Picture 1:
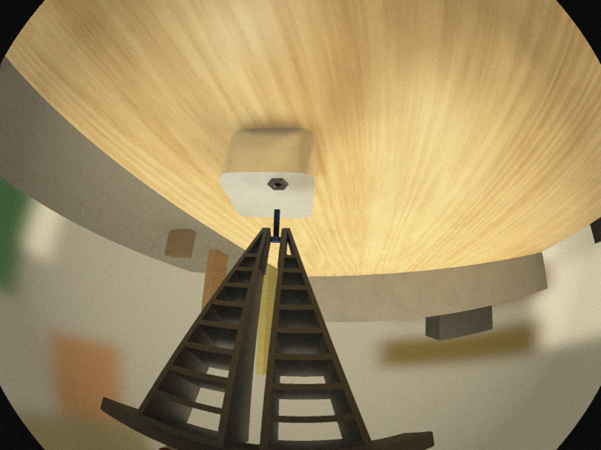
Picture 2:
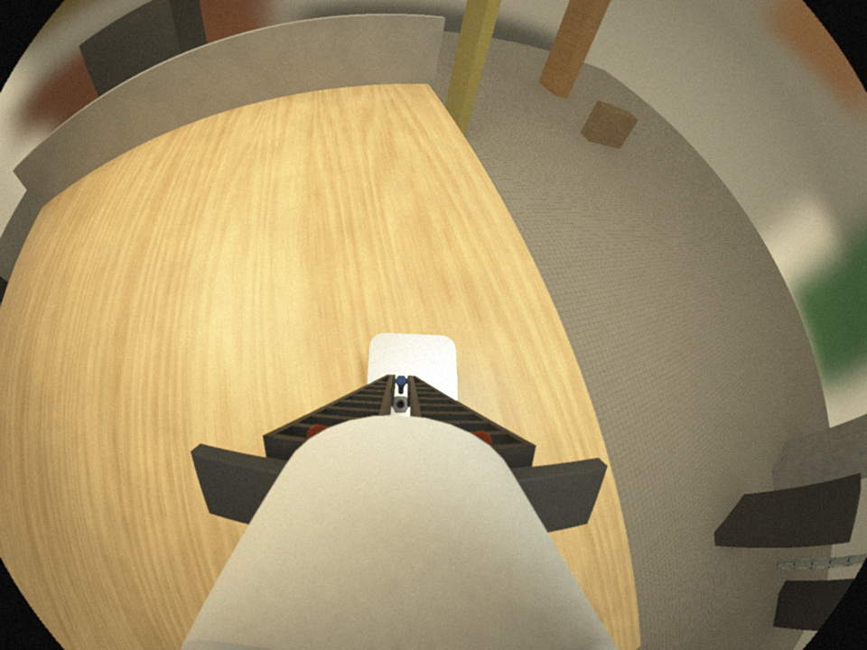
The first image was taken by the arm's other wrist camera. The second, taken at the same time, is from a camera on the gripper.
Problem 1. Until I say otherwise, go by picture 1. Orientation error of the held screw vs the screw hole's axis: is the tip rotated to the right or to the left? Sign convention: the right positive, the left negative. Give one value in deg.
-3
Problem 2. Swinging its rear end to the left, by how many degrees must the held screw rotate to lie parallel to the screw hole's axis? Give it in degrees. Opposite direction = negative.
3
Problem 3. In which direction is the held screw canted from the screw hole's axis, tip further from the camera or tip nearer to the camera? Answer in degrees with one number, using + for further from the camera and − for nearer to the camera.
-8
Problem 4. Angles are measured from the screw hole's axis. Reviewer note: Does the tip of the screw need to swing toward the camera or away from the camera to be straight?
The tip needs to swing 8° away from the camera.
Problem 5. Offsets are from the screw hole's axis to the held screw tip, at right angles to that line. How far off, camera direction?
5.3 mm too far from the camera.
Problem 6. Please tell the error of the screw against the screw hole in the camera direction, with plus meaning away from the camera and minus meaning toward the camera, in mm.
+5.3 mm
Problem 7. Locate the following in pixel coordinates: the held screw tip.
(277,209)
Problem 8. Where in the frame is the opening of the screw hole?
(277,185)
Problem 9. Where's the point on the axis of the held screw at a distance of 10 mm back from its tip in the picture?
(276,226)
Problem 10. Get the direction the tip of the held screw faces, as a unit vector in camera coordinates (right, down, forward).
[0.01, -0.97, 0.25]
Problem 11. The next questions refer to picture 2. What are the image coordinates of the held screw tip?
(400,391)
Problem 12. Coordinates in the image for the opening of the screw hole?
(400,404)
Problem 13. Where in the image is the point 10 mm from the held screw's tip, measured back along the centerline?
(401,386)
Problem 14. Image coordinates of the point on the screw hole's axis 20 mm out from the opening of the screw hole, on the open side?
(401,398)
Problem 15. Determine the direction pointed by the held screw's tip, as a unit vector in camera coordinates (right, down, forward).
[-0.11, 0.53, 0.84]
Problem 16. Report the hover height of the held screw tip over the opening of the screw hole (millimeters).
13.8
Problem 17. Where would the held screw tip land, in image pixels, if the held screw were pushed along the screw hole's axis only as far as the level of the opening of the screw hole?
(400,396)
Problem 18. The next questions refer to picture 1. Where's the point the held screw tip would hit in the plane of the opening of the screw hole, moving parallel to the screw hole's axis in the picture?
(279,190)
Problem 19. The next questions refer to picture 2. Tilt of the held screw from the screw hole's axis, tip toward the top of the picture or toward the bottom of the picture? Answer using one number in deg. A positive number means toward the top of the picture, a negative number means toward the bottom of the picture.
-8
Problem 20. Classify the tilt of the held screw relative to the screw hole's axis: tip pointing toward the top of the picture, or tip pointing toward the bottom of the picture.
down
